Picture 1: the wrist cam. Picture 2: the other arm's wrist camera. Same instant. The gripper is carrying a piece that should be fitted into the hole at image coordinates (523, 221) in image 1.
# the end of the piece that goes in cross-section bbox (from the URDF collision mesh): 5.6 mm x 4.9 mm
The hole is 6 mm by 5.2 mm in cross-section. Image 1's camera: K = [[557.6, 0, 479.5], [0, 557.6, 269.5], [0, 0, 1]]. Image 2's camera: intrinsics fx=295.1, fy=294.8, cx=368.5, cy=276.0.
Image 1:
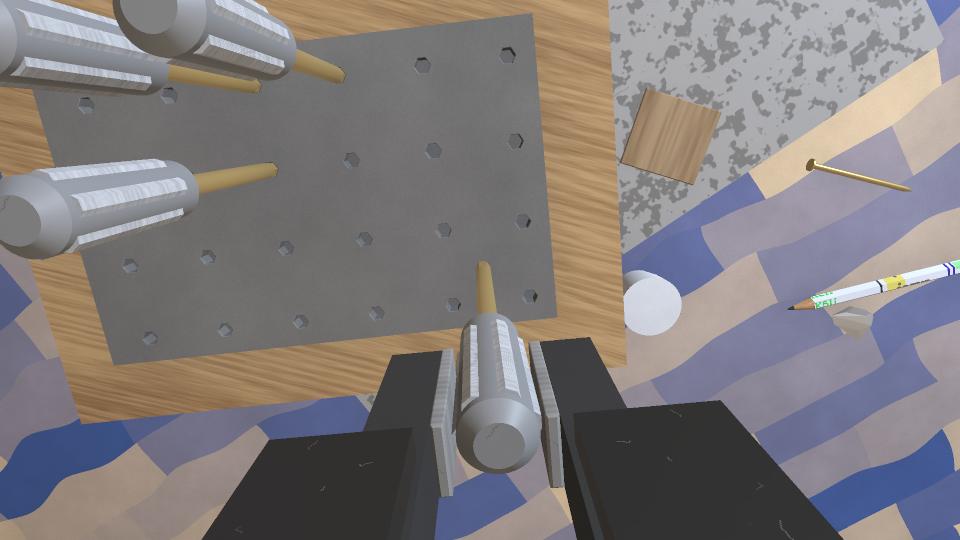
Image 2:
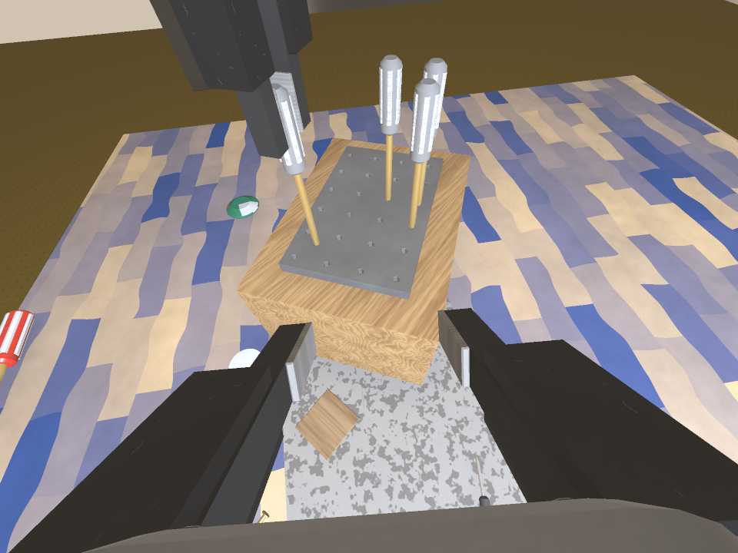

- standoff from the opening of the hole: 2.7 mm
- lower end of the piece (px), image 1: [483, 267]

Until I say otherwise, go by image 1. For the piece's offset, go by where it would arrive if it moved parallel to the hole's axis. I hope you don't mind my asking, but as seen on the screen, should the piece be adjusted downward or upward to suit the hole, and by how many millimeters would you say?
Upward, 17.2 mm

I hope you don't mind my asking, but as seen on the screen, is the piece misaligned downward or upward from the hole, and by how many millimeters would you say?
Downward, 17.2 mm
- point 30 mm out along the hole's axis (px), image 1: [530, 236]
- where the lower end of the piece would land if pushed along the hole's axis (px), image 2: [317, 245]
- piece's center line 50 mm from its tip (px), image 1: [486, 307]
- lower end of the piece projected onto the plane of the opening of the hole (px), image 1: [482, 265]
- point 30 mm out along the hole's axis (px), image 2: [320, 240]
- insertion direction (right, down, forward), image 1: [-0.01, -0.25, 0.97]
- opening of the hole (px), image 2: [326, 264]

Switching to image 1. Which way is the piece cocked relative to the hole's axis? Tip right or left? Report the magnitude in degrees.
left, 1°
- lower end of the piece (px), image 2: [316, 243]

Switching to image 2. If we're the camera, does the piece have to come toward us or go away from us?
toward us

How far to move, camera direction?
22.8 mm toward the camera.
